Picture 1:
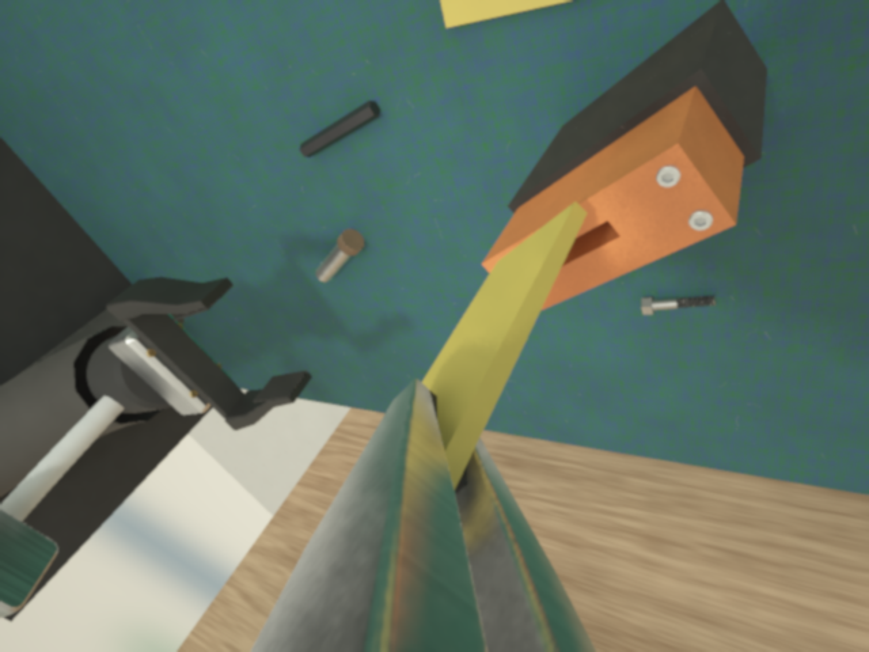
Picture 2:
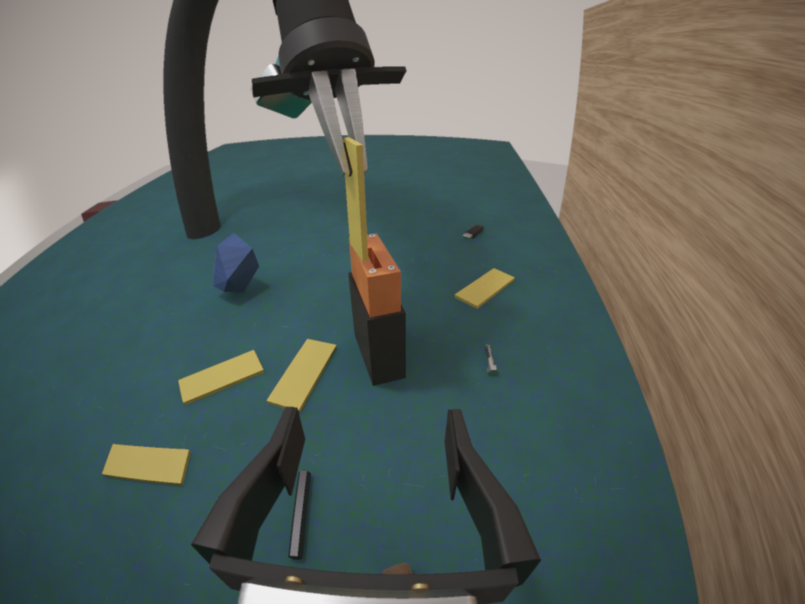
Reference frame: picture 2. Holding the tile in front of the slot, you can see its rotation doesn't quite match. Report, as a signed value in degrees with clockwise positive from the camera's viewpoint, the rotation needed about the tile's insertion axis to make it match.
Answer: +5.3 degrees
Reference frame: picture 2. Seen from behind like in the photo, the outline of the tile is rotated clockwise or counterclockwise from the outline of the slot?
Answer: counterclockwise
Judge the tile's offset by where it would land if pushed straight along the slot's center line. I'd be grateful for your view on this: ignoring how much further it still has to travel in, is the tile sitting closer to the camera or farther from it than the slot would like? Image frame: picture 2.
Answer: closer
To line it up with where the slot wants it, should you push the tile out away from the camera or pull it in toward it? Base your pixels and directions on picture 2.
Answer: Push out
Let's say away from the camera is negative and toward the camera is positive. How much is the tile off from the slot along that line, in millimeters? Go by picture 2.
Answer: +1 mm
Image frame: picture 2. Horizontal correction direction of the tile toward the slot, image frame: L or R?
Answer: R
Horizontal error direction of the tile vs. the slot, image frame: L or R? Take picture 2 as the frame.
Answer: L
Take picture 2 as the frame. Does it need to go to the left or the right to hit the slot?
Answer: right
